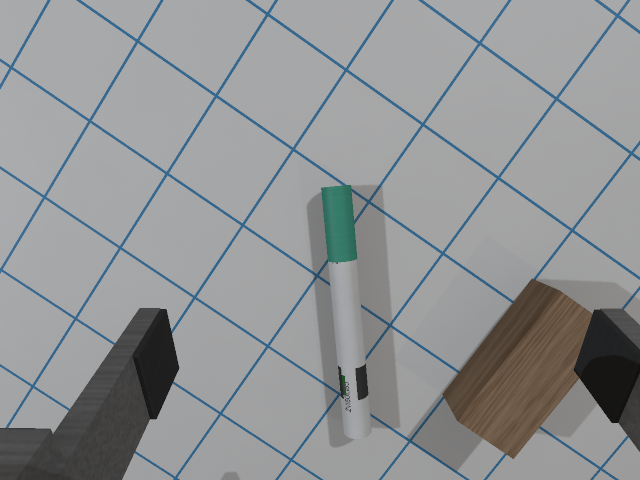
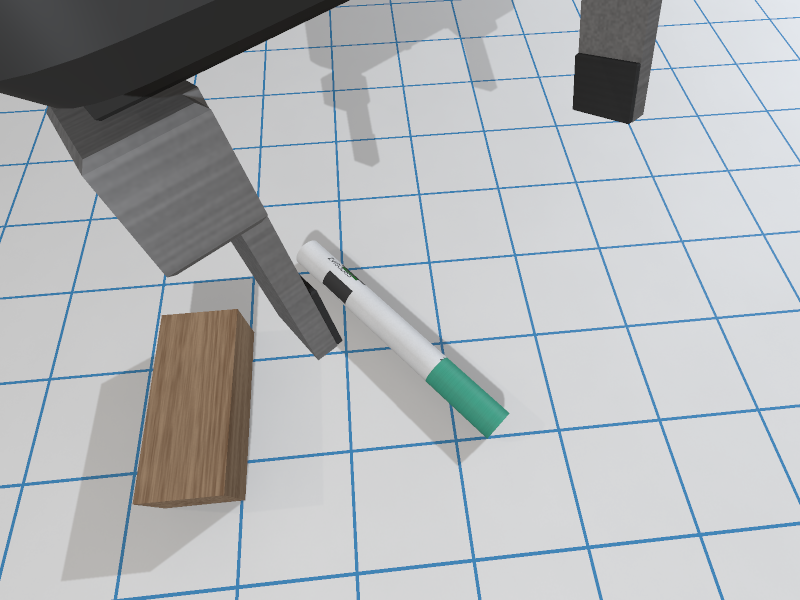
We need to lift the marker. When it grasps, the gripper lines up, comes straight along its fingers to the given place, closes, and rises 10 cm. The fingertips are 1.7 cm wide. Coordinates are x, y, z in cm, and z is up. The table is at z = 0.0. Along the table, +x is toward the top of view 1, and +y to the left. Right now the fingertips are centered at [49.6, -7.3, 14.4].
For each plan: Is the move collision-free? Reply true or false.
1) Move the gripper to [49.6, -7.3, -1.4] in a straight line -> false
